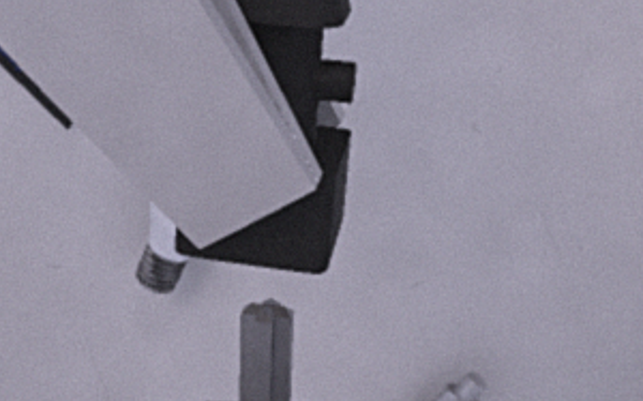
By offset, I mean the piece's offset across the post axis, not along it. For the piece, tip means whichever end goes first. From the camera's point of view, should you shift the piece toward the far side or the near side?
The far side
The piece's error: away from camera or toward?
Toward the camera.
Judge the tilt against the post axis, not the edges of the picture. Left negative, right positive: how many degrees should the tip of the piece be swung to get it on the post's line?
2.4°
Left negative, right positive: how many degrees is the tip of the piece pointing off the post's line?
-2.4°
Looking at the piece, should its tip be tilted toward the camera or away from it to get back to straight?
toward
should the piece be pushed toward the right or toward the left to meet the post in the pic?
toward the right
